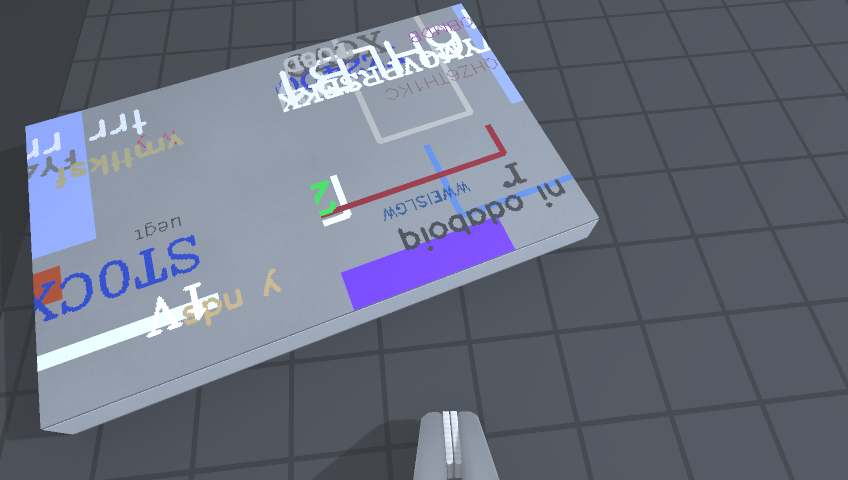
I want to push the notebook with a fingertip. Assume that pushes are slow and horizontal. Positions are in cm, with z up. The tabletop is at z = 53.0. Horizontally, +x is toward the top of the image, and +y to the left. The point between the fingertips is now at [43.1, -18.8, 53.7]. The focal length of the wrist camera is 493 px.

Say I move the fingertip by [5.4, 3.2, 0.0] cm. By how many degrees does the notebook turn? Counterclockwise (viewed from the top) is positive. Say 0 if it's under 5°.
0

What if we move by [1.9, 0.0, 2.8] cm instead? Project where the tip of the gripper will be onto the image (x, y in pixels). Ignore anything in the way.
[452, 303]
